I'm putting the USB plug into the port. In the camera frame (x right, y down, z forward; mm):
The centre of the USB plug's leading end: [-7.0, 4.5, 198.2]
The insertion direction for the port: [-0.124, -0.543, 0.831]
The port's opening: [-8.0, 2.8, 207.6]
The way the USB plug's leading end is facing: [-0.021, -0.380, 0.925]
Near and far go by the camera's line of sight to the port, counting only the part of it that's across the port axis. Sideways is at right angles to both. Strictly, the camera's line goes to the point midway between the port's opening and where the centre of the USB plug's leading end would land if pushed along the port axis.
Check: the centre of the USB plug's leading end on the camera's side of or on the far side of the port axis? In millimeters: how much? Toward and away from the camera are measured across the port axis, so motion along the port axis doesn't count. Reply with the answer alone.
3.7 mm to the camera's side

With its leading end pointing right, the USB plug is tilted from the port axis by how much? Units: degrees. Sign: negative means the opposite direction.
4

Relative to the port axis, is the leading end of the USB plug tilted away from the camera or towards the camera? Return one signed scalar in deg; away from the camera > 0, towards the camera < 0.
11
